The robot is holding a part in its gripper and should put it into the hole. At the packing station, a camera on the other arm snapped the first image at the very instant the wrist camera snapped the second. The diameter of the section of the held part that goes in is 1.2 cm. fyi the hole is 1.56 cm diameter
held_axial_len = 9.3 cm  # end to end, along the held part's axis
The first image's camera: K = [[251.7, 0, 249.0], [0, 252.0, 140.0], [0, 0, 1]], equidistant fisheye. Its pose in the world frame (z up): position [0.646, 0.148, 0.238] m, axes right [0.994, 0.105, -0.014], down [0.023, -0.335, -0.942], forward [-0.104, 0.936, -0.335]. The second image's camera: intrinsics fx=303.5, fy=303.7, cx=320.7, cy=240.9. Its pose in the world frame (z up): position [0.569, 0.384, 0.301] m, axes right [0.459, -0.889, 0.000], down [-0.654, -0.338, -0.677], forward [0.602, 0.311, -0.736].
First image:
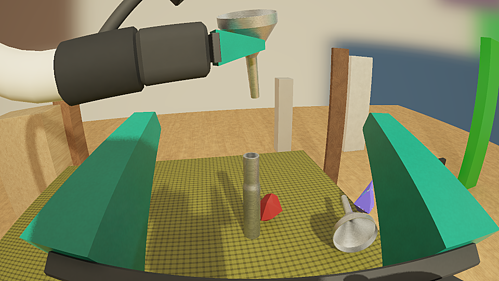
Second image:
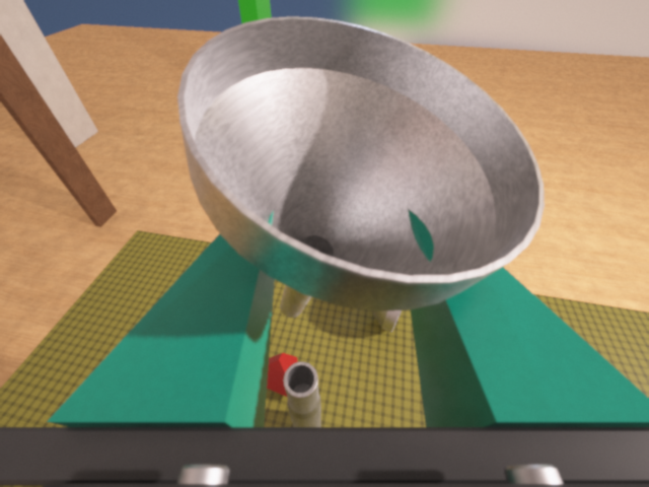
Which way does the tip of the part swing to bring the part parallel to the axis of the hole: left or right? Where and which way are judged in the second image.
right
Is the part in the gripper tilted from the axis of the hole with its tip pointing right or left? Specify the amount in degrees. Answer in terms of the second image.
11° left
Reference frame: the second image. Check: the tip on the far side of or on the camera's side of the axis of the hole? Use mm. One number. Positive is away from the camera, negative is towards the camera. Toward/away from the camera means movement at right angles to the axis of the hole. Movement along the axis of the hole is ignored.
+5.9
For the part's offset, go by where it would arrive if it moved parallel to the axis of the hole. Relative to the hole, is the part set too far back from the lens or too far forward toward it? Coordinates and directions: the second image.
Too far back from the lens, 5.9 mm.
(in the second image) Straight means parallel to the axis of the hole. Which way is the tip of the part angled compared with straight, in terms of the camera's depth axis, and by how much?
Away from the camera, 13°
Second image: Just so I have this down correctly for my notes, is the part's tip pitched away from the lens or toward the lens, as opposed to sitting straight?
Away
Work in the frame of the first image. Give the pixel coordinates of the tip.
(255, 96)
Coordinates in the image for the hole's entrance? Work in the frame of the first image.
(251, 155)
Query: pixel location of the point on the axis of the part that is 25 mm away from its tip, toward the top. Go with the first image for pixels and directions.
(253, 76)
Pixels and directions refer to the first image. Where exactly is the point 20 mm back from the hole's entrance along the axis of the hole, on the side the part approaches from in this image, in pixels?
(251, 139)
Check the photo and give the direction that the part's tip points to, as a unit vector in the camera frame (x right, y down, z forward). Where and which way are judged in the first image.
[0.10, 0.81, 0.59]
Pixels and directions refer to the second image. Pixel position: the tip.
(291, 306)
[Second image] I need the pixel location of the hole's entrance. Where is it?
(300, 378)
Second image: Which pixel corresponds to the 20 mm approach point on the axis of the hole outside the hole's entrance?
(298, 365)
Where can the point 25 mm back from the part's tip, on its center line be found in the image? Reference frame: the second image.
(302, 281)
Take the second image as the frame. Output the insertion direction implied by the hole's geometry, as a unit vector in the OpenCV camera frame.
[0.00, 0.68, 0.74]
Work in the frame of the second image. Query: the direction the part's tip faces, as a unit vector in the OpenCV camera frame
[-0.23, 0.51, 0.83]
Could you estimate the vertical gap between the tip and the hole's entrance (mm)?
69.3
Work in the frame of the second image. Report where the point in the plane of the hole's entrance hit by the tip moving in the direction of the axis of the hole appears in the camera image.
(300, 368)
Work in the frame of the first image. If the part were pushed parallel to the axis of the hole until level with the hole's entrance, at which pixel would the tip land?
(255, 154)
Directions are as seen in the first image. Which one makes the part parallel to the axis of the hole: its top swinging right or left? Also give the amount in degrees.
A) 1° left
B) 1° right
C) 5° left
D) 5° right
D
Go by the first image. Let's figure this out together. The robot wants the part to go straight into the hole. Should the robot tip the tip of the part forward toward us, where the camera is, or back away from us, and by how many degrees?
Forward toward us, 16 degrees.
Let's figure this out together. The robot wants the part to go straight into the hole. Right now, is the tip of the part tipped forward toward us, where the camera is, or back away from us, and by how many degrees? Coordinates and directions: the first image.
Back away from us, 16 degrees.
